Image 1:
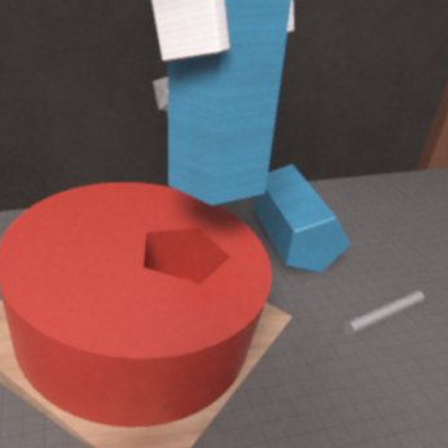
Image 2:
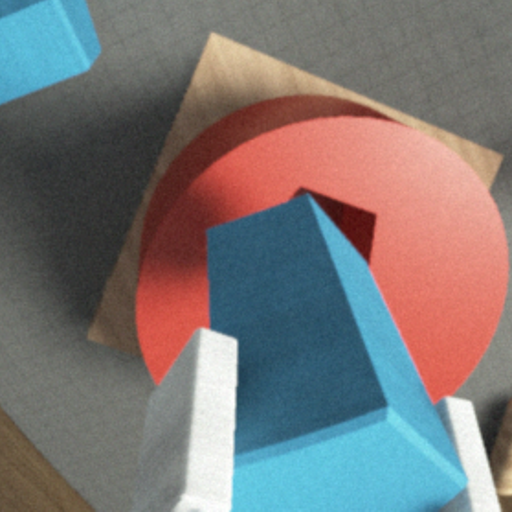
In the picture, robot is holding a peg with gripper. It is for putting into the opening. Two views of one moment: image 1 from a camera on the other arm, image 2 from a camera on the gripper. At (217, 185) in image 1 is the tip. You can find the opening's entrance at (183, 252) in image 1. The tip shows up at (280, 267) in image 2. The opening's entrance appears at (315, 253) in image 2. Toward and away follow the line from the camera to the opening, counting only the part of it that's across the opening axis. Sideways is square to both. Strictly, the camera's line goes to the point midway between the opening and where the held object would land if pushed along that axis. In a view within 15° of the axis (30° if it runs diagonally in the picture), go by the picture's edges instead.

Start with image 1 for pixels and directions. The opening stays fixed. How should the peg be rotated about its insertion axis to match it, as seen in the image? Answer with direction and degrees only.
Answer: counterclockwise 28 degrees

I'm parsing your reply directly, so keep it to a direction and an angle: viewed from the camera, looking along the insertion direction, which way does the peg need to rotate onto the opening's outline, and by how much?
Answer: counterclockwise 28°

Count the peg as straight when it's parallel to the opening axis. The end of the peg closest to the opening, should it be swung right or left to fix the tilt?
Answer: It should be swung left.

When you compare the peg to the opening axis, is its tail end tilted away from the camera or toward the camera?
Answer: Away

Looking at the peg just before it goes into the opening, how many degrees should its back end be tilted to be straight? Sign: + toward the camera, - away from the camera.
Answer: +4°

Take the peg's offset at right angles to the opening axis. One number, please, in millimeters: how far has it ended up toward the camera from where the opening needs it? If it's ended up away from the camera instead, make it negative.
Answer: -14.4 mm

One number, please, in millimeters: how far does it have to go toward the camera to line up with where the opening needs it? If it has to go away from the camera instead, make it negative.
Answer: +14.4 mm
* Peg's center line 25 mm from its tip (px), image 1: (221, 125)
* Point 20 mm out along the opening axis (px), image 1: (189, 214)
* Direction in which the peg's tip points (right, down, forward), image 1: [-0.02, 0.78, 0.62]
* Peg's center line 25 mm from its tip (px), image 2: (293, 327)
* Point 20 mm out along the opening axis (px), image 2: (333, 281)
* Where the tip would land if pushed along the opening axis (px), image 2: (262, 230)
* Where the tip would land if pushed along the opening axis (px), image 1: (207, 237)
